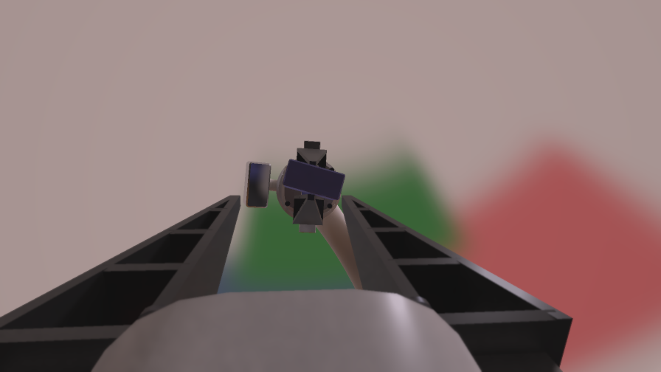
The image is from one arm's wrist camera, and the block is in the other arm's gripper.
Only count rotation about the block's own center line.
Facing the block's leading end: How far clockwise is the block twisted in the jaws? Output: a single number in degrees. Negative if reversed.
12.3

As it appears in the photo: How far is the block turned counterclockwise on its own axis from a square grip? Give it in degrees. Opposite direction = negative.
-12.3

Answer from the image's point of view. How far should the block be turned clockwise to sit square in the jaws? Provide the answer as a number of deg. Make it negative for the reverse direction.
-12.3
